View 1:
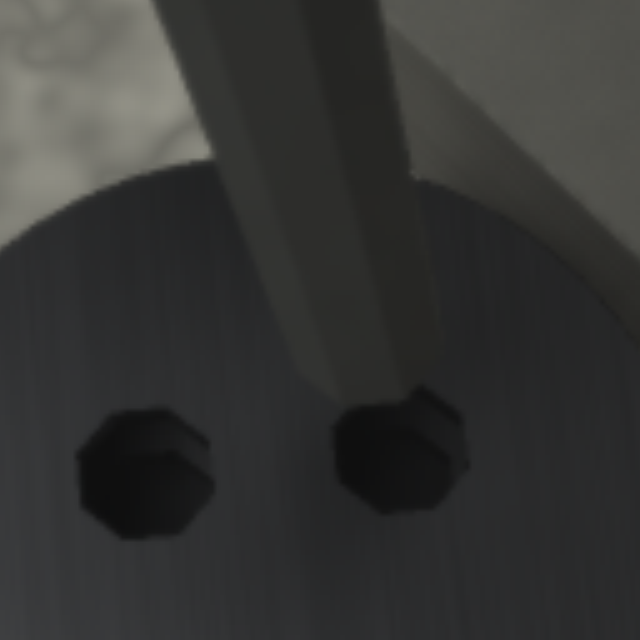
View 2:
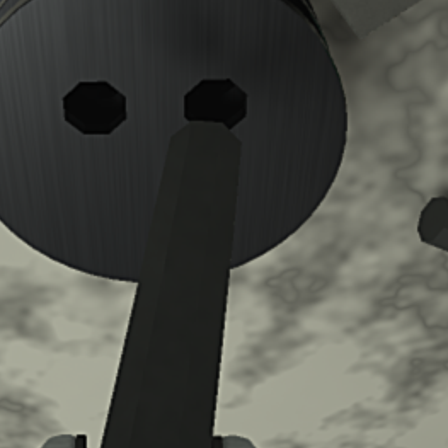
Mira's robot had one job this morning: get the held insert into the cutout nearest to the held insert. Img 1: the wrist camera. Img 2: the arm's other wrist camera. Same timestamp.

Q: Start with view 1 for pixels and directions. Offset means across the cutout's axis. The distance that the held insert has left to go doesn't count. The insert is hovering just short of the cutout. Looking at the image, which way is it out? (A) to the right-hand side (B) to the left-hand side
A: B
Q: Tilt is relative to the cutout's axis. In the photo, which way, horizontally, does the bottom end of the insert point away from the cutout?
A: Right
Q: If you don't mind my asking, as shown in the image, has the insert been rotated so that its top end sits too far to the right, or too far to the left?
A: Its top end sits 8° too far to the left.
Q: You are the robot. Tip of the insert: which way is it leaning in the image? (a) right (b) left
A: a
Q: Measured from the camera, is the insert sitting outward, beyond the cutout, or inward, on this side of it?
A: Outward
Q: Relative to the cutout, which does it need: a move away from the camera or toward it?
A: toward
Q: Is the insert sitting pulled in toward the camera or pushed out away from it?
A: Pushed out away from the camera, 4 mm.
